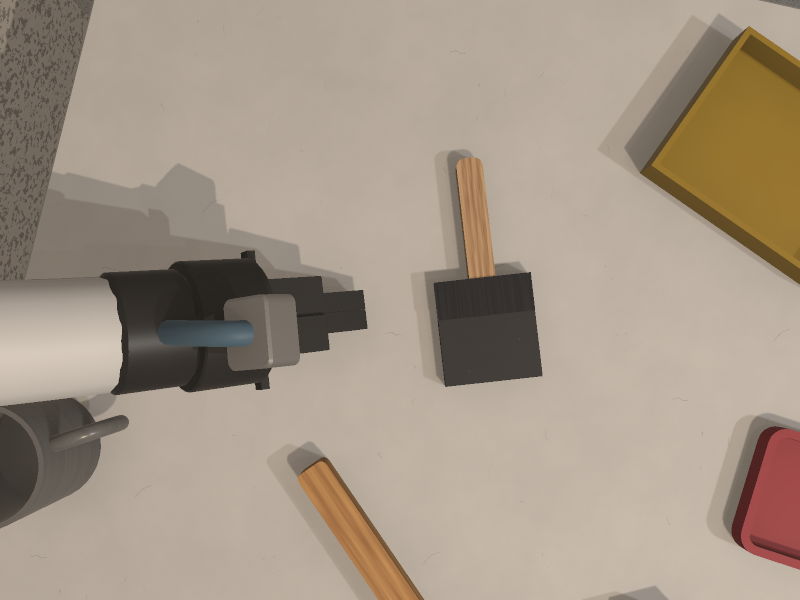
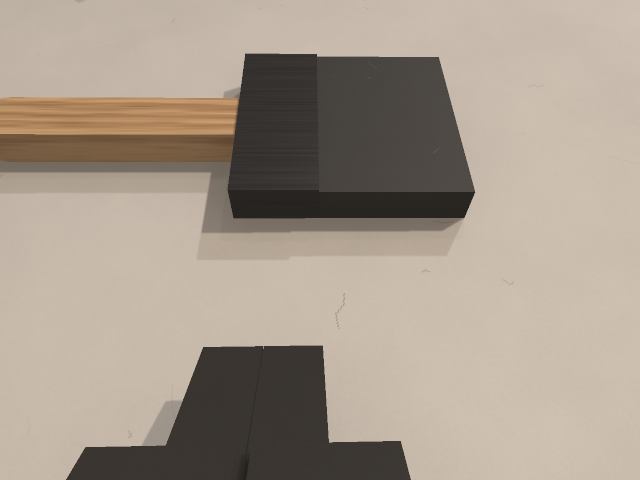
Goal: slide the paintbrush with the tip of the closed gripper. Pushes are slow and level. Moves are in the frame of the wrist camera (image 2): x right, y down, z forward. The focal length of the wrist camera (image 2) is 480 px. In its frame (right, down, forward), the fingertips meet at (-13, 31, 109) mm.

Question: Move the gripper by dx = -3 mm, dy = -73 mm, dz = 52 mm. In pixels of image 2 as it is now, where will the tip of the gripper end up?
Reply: (274, 116)

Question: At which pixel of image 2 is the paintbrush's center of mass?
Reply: (274, 129)

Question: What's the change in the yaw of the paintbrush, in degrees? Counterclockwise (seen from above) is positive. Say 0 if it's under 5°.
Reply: 0
